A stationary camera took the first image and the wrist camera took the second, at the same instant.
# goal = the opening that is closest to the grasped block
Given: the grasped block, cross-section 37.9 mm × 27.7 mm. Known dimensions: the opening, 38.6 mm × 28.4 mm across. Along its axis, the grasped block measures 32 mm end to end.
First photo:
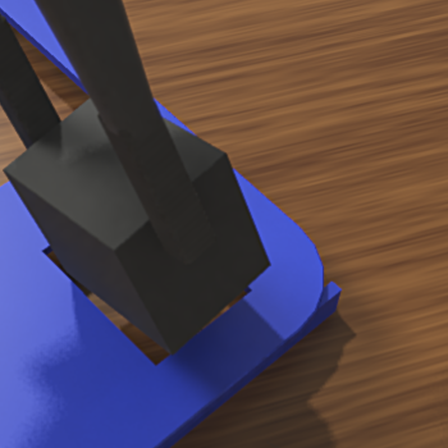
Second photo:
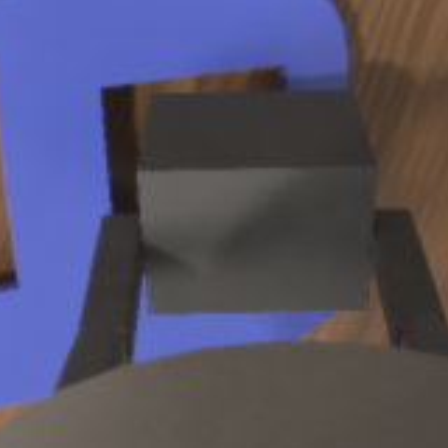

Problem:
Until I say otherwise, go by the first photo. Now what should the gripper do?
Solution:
Tilt the grasped block's tail end 19° right and 10° toward the camera, pivoting on its leading end. Shift the grasped block 4.1 mm left and 6.1 mm away from the camera. Then slide it straight in.

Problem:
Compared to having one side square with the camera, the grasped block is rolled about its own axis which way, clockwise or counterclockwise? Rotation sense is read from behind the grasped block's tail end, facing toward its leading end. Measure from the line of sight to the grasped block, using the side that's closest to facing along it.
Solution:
Counterclockwise
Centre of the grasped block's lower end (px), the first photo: (165, 269)
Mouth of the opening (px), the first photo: (146, 270)
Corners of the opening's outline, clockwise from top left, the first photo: (41, 250), (137, 183), (252, 290), (155, 366)
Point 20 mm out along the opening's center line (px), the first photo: (145, 218)
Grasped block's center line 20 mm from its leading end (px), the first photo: (132, 205)
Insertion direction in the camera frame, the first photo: [-0.04, 0.49, 0.87]
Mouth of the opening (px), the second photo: (199, 144)
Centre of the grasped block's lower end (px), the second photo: (252, 157)
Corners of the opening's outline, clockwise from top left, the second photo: (99, 87), (286, 63), (290, 195), (112, 226)
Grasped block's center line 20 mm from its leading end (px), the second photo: (255, 207)
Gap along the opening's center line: 10.2 mm
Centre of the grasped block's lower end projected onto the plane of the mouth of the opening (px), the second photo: (234, 143)
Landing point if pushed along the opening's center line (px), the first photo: (165, 294)
